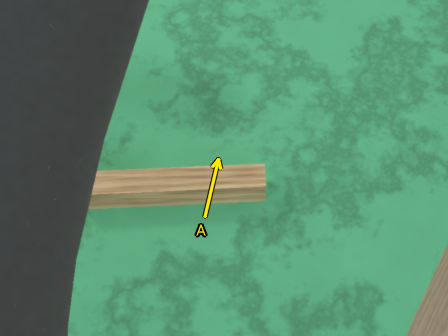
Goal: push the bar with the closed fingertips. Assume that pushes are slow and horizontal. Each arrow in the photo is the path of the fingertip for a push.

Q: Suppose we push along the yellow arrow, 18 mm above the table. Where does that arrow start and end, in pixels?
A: From (205, 216) to (218, 159)

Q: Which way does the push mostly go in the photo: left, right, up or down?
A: up

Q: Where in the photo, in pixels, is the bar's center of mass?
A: (173, 186)

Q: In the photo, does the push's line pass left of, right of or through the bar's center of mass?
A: Right of it

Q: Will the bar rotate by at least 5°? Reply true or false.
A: true
